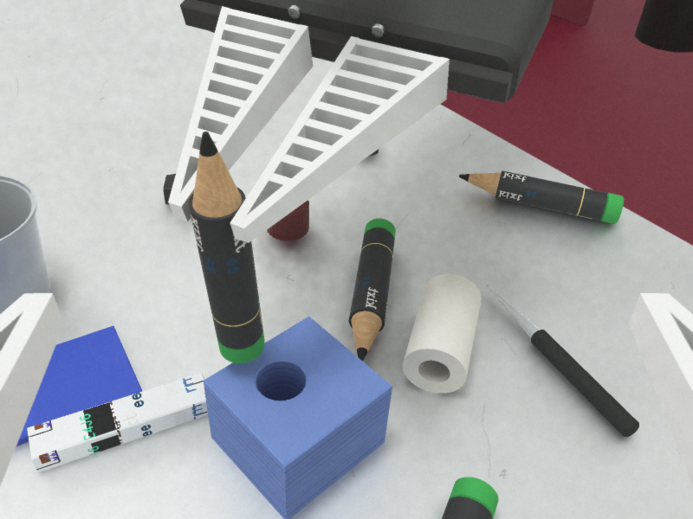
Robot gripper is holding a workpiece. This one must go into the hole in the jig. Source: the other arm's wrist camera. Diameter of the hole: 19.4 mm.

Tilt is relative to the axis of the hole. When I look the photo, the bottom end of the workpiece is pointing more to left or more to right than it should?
right
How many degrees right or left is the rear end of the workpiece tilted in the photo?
3° left.
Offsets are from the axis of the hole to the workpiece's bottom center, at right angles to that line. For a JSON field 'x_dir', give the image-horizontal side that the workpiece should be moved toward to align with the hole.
right
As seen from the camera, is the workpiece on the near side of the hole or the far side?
far
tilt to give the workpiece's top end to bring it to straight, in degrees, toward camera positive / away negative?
-5°
